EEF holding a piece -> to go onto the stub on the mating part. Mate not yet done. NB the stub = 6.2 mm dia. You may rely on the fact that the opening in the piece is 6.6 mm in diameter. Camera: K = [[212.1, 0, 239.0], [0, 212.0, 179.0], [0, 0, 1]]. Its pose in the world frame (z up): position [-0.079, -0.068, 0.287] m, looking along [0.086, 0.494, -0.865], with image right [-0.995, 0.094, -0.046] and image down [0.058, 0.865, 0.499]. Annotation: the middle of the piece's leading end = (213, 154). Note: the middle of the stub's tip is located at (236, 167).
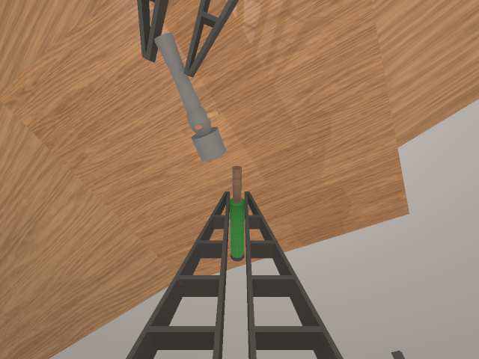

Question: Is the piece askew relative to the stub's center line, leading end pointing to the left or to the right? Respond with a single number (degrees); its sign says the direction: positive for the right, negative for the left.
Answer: +19
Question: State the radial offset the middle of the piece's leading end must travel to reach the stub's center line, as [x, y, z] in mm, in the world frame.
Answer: [-14.7, 1.4, -0.8]
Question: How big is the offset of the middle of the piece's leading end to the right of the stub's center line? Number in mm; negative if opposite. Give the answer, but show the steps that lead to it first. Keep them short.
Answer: Leading end at (213, 154), stub at (236, 167)
Gap along the axis ≈ 9.1 mm
Pushed straight on, it lands at (214, 167)
Its miss has a component of 22.4 px to the left
Scale that way ≈ 1.52 px/mm
Offset = 22.4 / 1.52 = 14.7 mm
=> -14.7
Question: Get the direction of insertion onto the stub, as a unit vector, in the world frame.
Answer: [0.09, 0.99, 0.06]
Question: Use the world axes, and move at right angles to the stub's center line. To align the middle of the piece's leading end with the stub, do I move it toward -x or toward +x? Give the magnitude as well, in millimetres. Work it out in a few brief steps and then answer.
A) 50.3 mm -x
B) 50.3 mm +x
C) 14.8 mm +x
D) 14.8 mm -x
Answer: Move to the right ≈ 14.8 mm, along [-0.99, 0.10, -0.12]
Move away from the viewer ≈ -0.9 mm, along [0.12, 0.05, -0.99]
x: 14.8 × -0.99 + -0.9 × 0.12 = -14.8 mm
=> D
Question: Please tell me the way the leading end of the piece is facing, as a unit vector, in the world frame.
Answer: [-0.23, 0.97, 0.01]
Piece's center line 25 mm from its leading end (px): (197, 117)
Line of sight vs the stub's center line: 67°
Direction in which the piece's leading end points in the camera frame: [0.32, 0.83, 0.45]
